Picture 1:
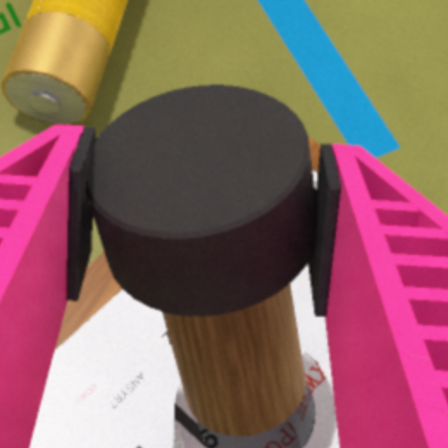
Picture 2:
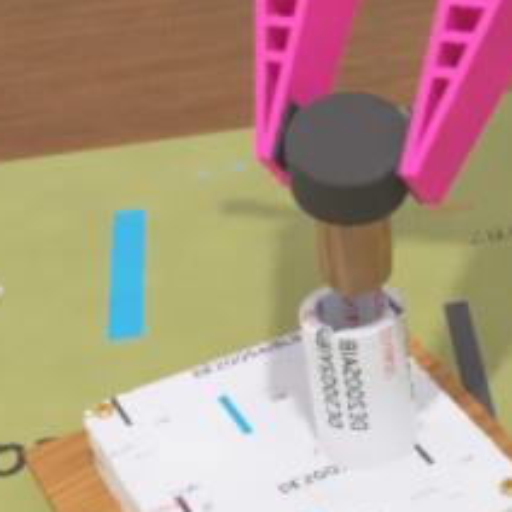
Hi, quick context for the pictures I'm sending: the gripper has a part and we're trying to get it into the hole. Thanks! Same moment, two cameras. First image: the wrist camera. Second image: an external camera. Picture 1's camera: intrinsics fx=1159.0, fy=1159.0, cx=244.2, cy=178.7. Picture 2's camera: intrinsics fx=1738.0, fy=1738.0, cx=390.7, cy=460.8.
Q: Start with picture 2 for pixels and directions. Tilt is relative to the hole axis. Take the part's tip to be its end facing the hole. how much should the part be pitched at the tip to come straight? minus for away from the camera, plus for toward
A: +20.6°

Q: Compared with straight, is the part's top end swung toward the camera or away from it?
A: The top end is swung toward the camera.

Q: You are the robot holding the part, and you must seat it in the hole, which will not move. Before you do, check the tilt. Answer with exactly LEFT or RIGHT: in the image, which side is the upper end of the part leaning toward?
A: RIGHT

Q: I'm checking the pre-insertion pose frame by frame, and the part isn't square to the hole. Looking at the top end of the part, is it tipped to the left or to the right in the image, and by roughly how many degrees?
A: To the right, about 2.6°

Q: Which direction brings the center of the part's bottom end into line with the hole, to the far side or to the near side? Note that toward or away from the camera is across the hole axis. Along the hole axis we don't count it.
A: Far side

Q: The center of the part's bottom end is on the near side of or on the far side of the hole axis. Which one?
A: Near side

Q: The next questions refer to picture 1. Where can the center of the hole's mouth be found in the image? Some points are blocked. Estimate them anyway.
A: (256, 410)

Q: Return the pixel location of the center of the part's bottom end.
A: (245, 385)

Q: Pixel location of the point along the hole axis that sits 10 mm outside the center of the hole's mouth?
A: (261, 387)

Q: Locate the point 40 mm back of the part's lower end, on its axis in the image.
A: (201, 182)

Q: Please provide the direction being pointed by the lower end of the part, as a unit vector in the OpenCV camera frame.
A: [0.13, 0.73, 0.67]

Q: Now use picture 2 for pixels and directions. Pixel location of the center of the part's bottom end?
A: (355, 266)

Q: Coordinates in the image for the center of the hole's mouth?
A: (351, 307)

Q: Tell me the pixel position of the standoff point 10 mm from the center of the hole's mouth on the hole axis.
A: (346, 271)

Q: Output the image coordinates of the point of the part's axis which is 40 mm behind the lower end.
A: (348, 151)

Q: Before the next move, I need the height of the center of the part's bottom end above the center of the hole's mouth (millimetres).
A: 12 mm

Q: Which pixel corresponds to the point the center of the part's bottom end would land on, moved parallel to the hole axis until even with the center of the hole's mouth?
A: (361, 307)

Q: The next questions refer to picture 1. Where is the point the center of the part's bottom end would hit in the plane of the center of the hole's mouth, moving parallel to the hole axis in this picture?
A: (240, 412)
